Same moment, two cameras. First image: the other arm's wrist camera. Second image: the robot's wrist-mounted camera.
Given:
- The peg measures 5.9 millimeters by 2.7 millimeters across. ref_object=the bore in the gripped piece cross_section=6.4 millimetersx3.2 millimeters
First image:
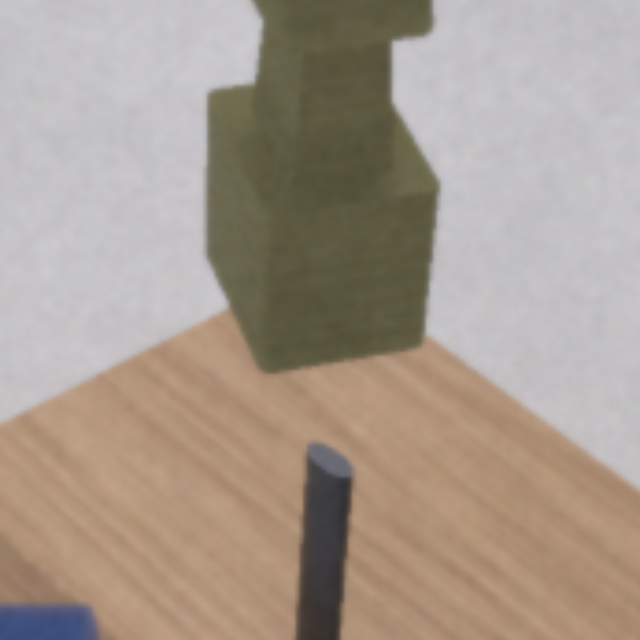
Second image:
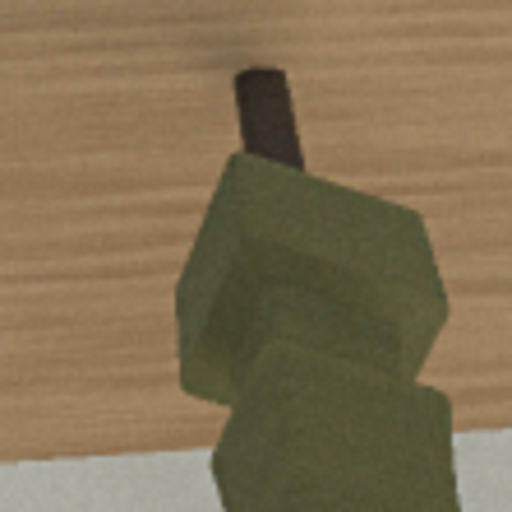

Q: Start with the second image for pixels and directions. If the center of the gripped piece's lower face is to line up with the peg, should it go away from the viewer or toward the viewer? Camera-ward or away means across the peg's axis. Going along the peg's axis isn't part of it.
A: Away

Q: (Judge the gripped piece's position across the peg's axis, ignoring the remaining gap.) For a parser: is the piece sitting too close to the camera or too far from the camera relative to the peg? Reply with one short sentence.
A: It is too close to the camera.

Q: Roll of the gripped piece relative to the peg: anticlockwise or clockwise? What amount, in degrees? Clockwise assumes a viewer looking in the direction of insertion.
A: Clockwise, 24°

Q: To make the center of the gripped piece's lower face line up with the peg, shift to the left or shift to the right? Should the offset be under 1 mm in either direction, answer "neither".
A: neither
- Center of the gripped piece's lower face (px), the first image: [312, 299]
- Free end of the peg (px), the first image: [330, 459]
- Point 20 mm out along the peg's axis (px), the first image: [342, 286]
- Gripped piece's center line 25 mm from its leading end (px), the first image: [327, 40]
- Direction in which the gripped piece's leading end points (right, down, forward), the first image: [-0.04, 0.66, 0.75]
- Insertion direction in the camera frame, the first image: [-0.04, 0.66, 0.75]
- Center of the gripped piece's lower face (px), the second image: [296, 255]
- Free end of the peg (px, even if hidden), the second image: [279, 193]
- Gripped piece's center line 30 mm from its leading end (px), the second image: [330, 442]
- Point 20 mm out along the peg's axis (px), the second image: [296, 290]
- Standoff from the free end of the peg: 20 mm
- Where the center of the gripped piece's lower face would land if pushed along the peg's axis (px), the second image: [279, 159]
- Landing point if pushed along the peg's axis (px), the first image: [301, 474]
